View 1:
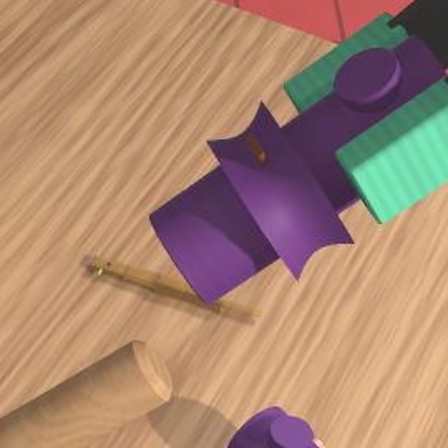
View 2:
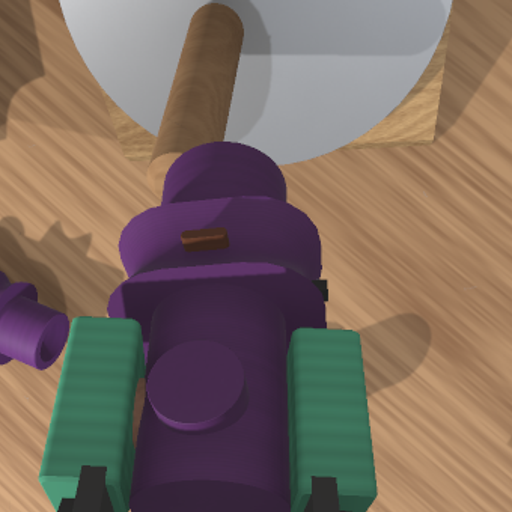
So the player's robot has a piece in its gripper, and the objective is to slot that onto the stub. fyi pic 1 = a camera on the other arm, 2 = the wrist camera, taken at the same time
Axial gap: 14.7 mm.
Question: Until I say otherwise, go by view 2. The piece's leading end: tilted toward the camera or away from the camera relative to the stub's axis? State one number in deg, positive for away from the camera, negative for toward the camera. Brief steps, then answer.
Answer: If it were straight, the piece would be seen about 42° from end-on
It's seen about 41° from end-on
Its back end leans 42 - 41 = 1° toward the camera, so its leading end points away from the camera
=> 1
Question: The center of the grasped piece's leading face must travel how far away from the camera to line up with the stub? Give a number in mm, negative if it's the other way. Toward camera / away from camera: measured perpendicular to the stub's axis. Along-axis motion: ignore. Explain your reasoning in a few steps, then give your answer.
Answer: View 2: leading end at [225, 192], stub at [179, 187]
View 1: leading end at [178, 260], stub at [159, 365]
Let g be the gap along the axis, d the offset away from view 2's camera, and s the offset to the right in view 2
s ≈ 9.2 mm
In view 2 it looks -1.3 mm out along the axis: 0.67 g + 0.74 d - 0.04 s = -1.3
In view 1 it looks 14.5 mm out along the axis: 0.97 g + 0.11 d + 0.19 s = 14.5
Solving: g = 14.8 mm, d = -14.7 mm
=> 14.7
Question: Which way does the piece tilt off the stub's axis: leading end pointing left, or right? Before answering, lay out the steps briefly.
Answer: Leading end at [225, 192]
50 mm back along its center line: [213, 433]
If it were straight, that would be at [182, 431]
The difference has a component of 30.1 px right
At about 7.05 px/mm, that's 30.1 / 7.05 = 4.3 mm
Its back end leans asin(4.3 / 50) = 5° that way, so its leading end points left
=> left
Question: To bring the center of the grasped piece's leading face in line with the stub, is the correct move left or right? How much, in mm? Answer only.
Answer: left, 9.2 mm
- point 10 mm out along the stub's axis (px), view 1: [199, 342]
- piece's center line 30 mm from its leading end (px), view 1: [302, 176]
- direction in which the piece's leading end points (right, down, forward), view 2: [0.03, -0.83, 0.55]
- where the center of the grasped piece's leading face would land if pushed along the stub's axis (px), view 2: [233, 142]
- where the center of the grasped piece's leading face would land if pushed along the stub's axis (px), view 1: [120, 295]
